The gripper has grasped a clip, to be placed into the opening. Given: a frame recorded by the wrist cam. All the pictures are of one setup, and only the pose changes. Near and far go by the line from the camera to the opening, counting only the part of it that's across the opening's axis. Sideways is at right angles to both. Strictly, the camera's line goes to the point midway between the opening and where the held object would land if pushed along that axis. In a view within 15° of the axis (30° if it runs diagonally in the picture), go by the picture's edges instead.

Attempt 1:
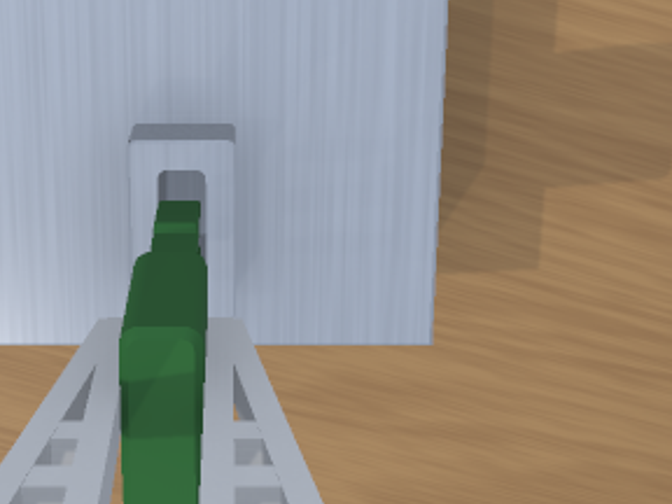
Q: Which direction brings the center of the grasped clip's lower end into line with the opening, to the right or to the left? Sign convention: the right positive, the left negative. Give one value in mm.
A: 0
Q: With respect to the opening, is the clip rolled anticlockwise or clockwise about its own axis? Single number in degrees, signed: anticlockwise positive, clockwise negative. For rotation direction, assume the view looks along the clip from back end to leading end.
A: 0
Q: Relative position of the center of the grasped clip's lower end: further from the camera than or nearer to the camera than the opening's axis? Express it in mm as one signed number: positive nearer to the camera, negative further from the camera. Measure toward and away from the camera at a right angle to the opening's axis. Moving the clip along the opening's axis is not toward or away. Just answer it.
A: 0
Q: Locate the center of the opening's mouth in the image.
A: [182, 233]
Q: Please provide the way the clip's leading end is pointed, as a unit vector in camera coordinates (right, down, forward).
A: [0.00, -0.23, 0.97]
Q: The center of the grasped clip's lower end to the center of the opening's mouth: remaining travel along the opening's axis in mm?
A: 8 mm

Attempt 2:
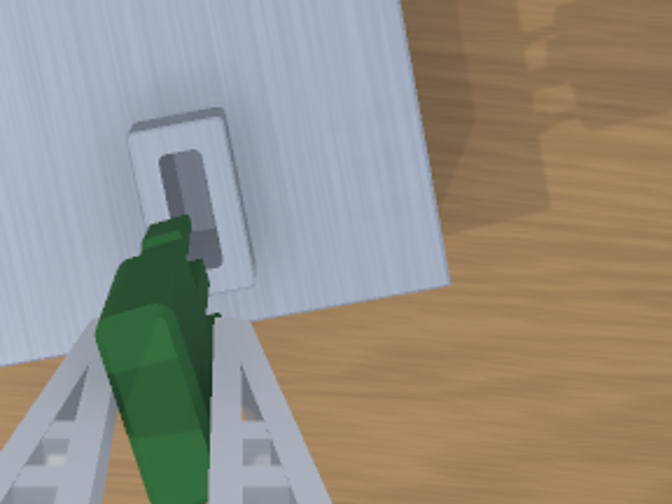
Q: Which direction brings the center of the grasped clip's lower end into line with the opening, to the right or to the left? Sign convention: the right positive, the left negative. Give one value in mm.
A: -1
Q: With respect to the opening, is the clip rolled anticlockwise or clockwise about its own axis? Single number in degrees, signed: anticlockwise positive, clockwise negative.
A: 6
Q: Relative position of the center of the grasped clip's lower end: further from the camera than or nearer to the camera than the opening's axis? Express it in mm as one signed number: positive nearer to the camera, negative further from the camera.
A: -3
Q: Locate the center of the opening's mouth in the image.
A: [191, 211]
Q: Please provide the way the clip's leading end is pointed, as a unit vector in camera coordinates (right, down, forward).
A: [0.02, -0.13, 0.99]
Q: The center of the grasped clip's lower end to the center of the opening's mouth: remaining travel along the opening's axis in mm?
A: 21 mm

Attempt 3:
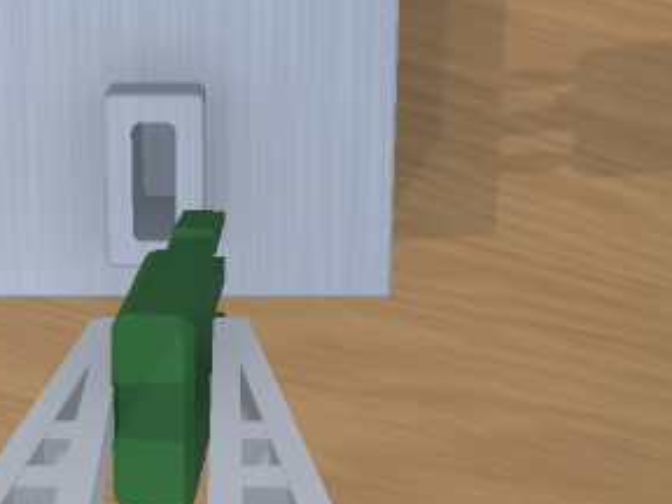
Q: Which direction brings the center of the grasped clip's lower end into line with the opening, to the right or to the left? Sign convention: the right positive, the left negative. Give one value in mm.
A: -9
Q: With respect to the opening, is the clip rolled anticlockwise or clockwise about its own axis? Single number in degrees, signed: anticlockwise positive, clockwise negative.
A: 0
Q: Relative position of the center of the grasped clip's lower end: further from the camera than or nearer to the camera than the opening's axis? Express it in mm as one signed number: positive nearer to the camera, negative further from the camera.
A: -4
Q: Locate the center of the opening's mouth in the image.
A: [154, 183]
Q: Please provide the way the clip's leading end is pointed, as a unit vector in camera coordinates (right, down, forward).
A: [0.11, -0.17, 0.98]
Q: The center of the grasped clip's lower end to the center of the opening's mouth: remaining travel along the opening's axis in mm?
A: 22 mm

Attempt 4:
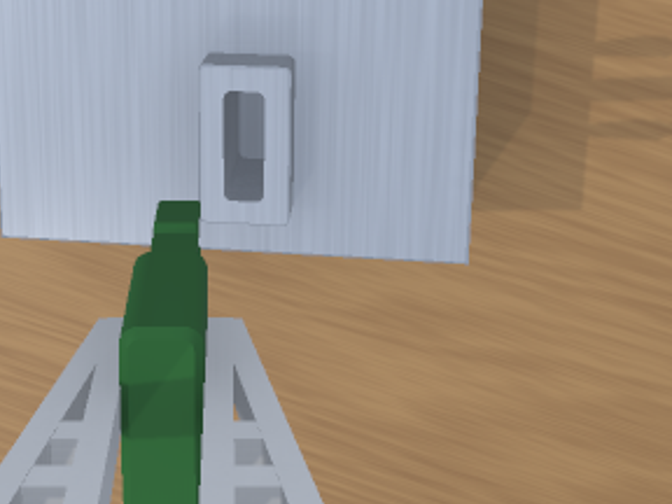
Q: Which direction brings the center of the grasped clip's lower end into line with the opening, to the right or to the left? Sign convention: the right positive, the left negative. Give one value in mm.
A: 3
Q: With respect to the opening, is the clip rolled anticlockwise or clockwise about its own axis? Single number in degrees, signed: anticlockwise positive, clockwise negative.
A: 0
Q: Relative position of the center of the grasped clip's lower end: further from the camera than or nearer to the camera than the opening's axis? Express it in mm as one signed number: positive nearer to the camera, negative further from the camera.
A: -5
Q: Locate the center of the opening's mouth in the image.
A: [243, 147]
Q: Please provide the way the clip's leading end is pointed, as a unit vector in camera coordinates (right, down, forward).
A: [0.00, -0.23, 0.97]
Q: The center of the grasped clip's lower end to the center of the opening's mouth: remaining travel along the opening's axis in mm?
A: 37 mm
